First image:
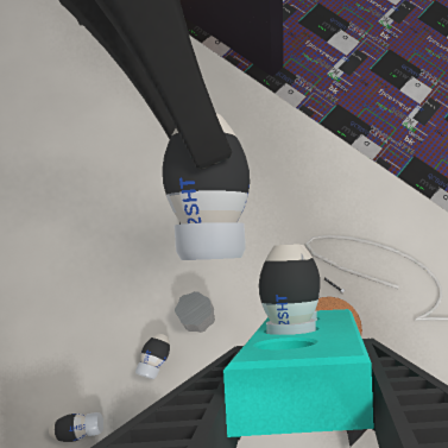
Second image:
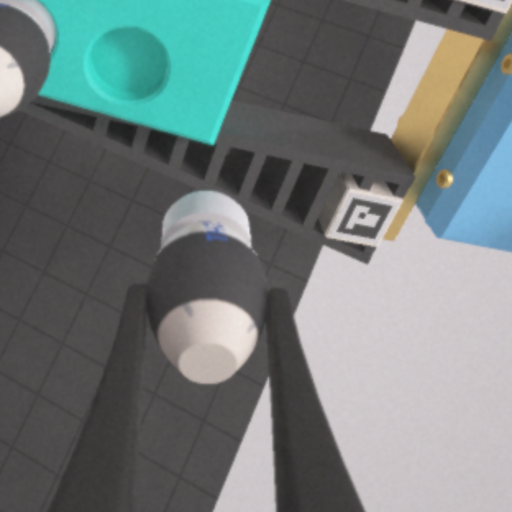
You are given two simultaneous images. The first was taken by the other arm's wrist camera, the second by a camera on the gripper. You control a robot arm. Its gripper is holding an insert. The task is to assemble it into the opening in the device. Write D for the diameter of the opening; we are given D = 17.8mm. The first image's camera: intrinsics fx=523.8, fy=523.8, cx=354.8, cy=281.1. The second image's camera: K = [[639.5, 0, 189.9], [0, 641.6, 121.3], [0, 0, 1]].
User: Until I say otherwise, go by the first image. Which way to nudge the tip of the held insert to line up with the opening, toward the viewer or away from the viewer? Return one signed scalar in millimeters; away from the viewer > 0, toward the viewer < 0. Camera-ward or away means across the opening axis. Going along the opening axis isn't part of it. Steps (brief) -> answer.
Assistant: The first image: tip at (211, 258), opening at (285, 343)
The second image: tip at (205, 221), opening at (127, 66)
Let g be the gap along the axis, d the offset away from the first image's camera, and s the offset to the right in the first image
s ≈ -18.9 mm
In the first image it looks 22.6 mm out along the axis: 0.98 g + 0.18 d + 0.01 s = 22.6
In the second image it looks 22.7 mm across the axis (right is positive): -1.0 d - 0.1 s = 22.7
Solving: g = 27.1 mm, d = -20.8 mm
Final answer: 20.8
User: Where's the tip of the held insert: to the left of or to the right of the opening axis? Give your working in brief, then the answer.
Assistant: Tip at (211, 258), opening at (285, 343)
Gap along the axis ≈ 27.0 mm
Pushed straight in, it lands at (217, 362)
Its miss has a component of 68.3 px to the left
Scale that way ≈ 3.62 px/mm
Offset = 68.3 / 3.62 = 18.9 mm
Final answer: Left
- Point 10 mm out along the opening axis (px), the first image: (284, 310)
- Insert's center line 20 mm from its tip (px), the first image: (207, 179)
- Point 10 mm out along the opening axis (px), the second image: (122, 85)
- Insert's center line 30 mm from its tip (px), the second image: (207, 335)
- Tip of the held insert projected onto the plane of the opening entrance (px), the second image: (204, 152)
